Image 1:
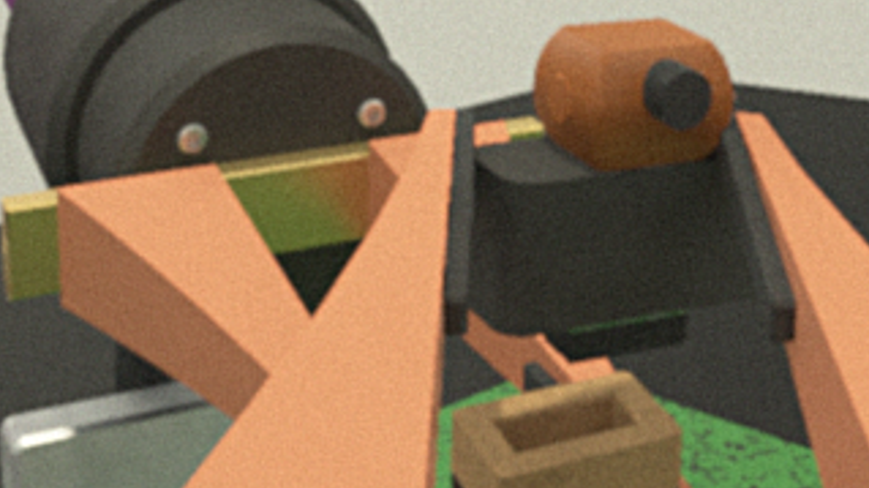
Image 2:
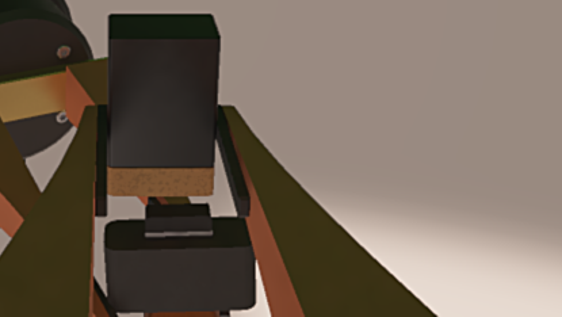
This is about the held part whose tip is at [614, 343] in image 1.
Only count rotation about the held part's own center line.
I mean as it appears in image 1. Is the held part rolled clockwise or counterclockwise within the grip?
counterclockwise
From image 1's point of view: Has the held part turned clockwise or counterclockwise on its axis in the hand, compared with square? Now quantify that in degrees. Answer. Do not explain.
27° counterclockwise
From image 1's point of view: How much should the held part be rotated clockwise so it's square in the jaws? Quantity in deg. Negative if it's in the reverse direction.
27
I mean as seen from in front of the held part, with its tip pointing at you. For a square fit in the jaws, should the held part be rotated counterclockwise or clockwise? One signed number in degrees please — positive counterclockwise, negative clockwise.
27
